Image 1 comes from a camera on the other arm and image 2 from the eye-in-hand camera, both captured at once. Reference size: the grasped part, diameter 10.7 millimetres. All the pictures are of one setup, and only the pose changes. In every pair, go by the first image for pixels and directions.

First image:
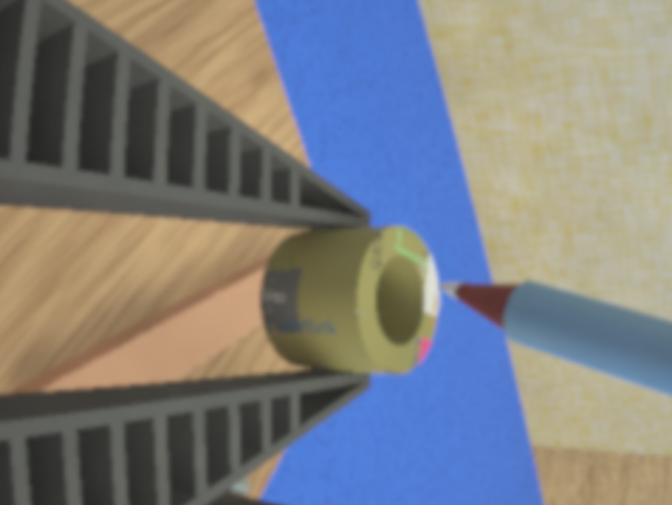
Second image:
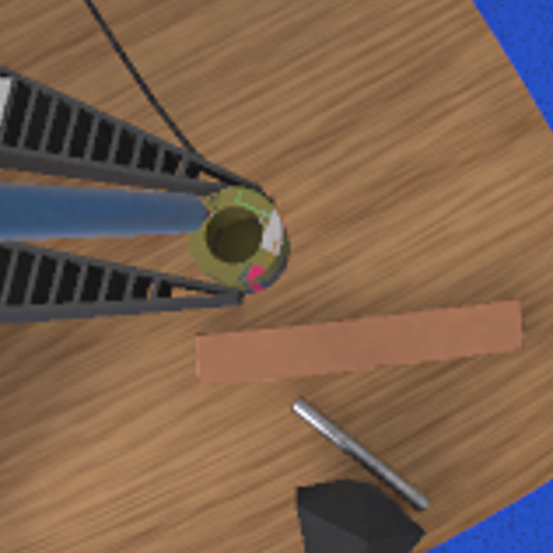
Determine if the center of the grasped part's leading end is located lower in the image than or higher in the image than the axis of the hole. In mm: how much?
2.8 mm higher
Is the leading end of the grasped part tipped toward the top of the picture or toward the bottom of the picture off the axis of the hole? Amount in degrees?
14° up
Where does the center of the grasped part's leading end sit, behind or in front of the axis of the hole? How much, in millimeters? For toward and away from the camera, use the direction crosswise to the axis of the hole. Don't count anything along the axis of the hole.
5.4 mm in front
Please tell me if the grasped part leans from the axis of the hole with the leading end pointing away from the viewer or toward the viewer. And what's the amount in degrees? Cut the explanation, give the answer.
8° away
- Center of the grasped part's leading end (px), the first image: (441, 285)

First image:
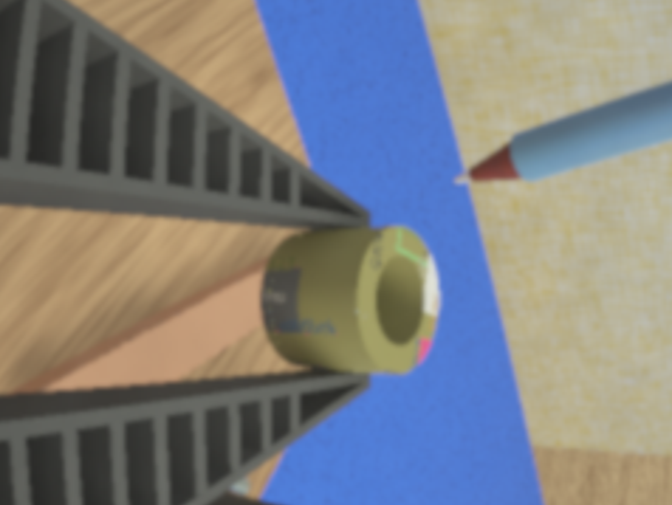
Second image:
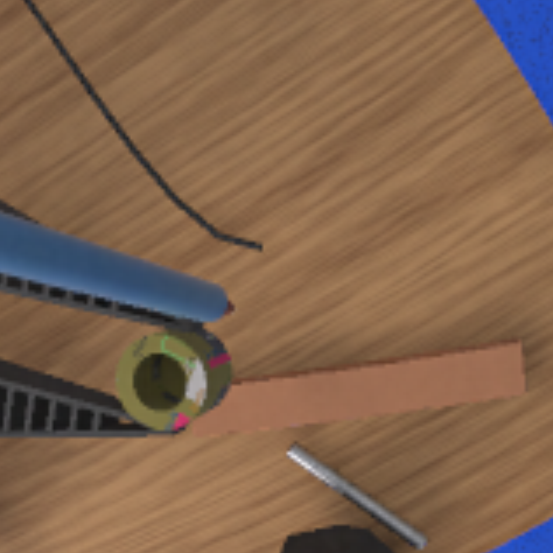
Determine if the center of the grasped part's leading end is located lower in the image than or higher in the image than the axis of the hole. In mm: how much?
24.0 mm higher
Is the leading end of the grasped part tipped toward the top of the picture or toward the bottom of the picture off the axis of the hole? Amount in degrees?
11° down
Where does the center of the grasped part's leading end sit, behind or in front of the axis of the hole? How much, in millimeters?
22.1 mm behind
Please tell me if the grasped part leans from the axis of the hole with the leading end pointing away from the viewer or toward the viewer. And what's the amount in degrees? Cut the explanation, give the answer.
6° away
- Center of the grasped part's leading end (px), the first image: (456, 180)
